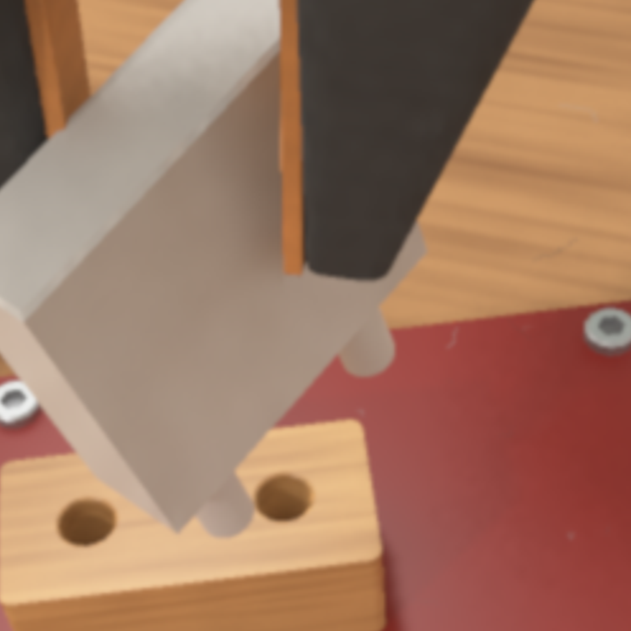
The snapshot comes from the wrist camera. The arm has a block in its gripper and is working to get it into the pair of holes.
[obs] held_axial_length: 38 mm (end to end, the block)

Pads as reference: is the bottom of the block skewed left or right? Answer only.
Right
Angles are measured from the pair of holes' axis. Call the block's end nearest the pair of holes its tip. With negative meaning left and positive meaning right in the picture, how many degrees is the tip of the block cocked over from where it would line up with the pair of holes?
13°
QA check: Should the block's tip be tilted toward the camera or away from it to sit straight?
The tip should be tilted 3° toward the camera.
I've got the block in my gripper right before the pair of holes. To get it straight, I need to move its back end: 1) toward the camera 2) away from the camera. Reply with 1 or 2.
2
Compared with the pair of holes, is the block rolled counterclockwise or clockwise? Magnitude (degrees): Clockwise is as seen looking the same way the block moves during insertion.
Counterclockwise, 42°
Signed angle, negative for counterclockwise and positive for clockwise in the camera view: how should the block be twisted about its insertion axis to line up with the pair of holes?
42°
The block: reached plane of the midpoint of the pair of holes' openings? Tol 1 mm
No
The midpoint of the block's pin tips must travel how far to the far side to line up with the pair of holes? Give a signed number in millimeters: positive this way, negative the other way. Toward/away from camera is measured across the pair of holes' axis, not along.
4.7
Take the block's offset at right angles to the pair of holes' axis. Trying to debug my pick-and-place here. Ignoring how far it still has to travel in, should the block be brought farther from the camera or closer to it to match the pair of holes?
Farther
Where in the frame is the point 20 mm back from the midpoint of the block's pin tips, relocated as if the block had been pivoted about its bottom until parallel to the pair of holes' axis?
[281, 266]
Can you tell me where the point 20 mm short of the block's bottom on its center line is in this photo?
[225, 292]
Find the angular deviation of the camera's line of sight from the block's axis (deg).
37°
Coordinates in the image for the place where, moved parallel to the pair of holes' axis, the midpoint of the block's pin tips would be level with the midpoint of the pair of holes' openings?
[311, 529]
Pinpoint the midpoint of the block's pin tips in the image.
[301, 436]
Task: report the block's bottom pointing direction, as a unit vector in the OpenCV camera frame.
[0.27, 0.45, 0.85]
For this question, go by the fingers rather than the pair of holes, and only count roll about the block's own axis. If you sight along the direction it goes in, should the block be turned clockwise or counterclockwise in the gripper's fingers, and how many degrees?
Counterclockwise, 30 degrees
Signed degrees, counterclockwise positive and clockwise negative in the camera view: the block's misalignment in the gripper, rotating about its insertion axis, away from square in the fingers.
-30°
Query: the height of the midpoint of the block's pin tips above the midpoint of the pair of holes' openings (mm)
13.6 mm
